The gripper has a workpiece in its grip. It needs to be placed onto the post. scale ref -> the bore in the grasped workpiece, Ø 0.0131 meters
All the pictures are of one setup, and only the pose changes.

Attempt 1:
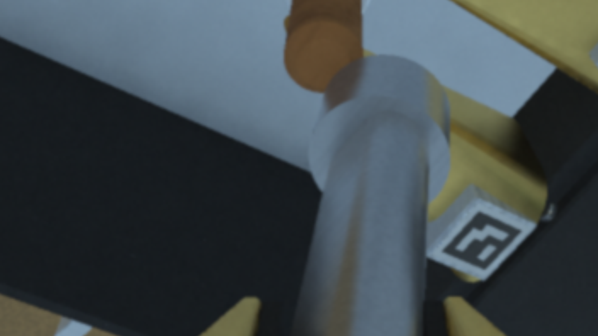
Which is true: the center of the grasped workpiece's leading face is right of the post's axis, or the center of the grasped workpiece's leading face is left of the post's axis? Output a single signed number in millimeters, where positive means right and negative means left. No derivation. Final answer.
9.5
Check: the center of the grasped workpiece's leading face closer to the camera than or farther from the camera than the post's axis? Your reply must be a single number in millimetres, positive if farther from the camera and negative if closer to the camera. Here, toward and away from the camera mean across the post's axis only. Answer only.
7.8
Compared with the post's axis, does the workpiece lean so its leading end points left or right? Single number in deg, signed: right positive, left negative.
6
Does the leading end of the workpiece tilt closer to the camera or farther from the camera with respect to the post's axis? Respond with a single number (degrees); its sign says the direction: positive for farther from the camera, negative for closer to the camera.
1
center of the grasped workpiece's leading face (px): [385, 112]
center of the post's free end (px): [322, 63]
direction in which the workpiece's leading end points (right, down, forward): [0.09, -0.34, 0.93]
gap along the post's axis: 1.1 mm

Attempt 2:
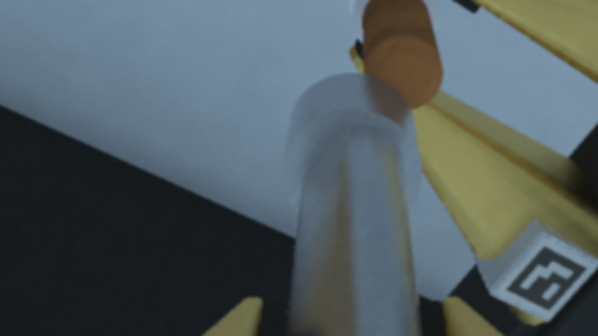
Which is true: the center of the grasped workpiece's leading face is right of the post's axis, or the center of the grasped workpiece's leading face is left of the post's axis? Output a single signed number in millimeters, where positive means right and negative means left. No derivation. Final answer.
-8.5
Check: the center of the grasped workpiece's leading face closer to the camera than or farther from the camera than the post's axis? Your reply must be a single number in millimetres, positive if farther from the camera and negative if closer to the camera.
8.1
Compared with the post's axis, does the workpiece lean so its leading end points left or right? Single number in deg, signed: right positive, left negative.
0
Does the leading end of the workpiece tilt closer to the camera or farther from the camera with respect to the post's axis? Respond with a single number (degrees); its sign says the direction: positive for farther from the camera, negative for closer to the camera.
0
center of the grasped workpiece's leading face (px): [351, 131]
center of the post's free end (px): [404, 79]
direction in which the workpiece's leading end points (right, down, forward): [-0.01, -0.28, 0.96]
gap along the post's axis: 0.2 mm

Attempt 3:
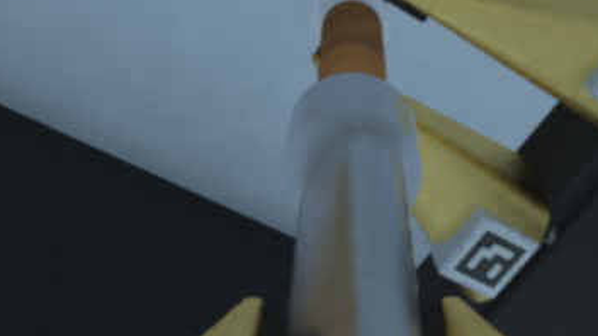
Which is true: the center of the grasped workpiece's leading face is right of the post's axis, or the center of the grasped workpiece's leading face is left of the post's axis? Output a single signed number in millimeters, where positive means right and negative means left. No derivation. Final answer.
0.0
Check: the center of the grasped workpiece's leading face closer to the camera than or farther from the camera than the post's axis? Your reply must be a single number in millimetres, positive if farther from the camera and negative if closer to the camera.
0.0
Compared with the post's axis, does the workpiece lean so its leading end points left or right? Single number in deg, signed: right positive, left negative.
0
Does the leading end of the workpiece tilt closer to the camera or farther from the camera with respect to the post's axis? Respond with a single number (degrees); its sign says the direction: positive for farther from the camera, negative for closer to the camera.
0
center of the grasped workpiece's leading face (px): [351, 131]
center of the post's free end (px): [351, 81]
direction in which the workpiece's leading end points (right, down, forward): [-0.01, -0.28, 0.96]
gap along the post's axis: 20.1 mm

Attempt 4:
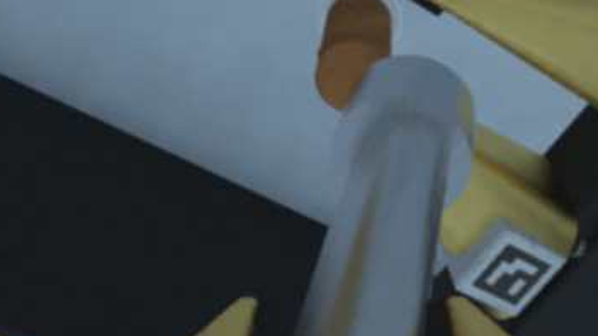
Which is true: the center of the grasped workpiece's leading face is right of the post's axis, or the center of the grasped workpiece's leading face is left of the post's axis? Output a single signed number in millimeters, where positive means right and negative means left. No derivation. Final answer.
9.3
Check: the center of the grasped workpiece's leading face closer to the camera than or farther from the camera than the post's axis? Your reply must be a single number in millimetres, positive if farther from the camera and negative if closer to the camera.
2.4
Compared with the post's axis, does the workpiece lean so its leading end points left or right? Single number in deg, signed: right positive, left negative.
7
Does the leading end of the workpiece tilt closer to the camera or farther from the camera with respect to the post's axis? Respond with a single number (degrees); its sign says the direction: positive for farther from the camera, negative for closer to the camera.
-3
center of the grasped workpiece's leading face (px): [411, 112]
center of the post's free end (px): [352, 83]
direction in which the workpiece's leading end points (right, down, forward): [0.16, -0.34, 0.92]
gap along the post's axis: 4.8 mm

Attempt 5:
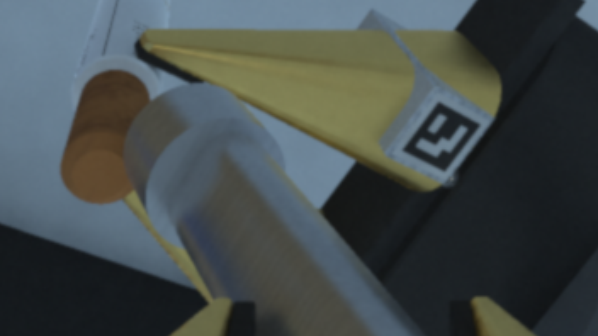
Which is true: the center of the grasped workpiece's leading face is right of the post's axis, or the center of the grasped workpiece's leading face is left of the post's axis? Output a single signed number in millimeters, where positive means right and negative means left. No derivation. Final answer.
12.6
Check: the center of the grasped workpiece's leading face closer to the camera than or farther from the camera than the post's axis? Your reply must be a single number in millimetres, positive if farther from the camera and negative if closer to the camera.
-7.6
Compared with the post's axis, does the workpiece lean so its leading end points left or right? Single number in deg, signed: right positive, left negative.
-17
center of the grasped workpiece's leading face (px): [189, 145]
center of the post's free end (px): [100, 174]
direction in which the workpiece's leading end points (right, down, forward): [-0.44, -0.25, 0.86]
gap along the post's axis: 3.3 mm

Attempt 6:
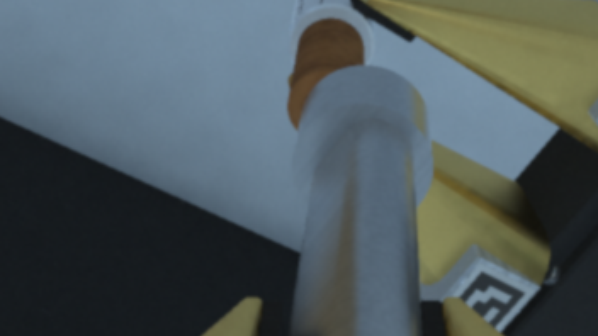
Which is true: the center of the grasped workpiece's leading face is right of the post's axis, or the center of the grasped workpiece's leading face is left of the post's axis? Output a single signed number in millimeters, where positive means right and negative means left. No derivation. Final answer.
6.1
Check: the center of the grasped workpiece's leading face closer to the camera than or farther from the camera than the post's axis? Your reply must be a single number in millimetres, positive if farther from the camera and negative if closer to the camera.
1.2
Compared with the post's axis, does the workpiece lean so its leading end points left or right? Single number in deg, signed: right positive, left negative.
2
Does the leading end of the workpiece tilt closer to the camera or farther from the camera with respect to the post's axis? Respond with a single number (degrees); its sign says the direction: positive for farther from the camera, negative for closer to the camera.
-2
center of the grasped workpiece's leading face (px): [364, 123]
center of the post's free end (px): [325, 112]
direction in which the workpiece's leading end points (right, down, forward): [0.03, -0.30, 0.95]
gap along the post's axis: 1.0 mm

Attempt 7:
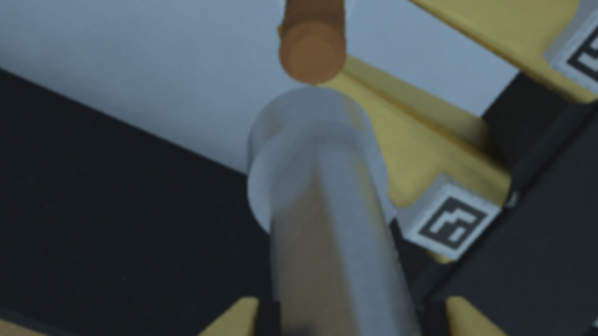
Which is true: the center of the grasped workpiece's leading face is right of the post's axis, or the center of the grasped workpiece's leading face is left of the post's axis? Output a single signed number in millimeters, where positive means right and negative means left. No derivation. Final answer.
0.6
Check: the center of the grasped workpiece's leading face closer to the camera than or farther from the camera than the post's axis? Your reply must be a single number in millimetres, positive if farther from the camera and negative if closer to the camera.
3.4
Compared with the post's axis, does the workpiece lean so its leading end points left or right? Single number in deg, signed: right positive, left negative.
-5
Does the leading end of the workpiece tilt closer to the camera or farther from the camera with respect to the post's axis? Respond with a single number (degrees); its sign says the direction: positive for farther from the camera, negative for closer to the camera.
6
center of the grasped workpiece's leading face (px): [311, 146]
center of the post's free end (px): [312, 58]
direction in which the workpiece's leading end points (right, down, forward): [-0.12, -0.23, 0.97]
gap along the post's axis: 24.9 mm

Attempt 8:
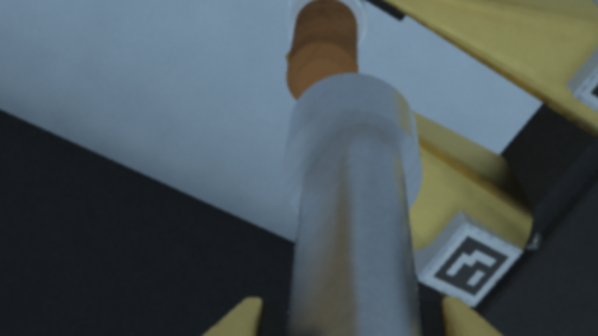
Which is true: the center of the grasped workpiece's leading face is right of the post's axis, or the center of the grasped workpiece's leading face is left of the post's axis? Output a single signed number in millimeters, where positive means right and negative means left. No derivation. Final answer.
5.2
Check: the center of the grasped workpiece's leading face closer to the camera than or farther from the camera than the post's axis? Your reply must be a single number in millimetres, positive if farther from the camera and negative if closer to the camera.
2.3
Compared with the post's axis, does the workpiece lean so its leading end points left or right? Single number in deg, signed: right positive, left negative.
0
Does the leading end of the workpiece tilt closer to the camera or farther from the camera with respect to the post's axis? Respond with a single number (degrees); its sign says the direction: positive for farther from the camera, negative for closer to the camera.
0
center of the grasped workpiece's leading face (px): [351, 131]
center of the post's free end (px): [321, 82]
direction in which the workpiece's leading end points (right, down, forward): [-0.01, -0.28, 0.96]
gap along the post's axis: 13.9 mm
